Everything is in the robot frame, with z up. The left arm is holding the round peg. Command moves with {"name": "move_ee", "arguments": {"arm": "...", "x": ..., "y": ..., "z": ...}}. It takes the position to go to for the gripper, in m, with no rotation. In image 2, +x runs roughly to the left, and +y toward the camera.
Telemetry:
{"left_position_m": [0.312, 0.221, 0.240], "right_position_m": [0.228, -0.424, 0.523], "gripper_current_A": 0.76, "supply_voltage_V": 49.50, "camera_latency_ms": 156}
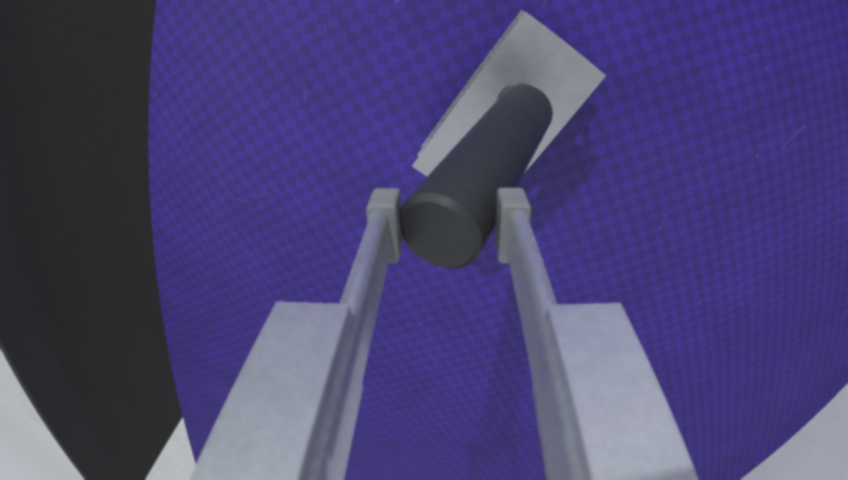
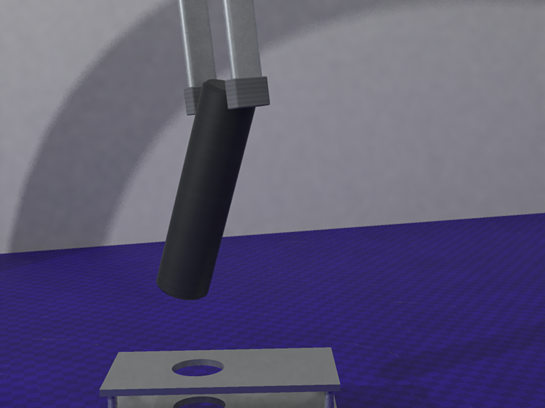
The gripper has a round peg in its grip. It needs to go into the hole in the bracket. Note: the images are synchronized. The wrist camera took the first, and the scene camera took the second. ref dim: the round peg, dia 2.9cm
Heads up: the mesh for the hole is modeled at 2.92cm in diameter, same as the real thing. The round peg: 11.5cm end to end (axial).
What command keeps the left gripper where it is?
{"name": "move_ee", "arguments": {"arm": "left", "x": 0.312, "y": 0.221, "z": 0.240}}
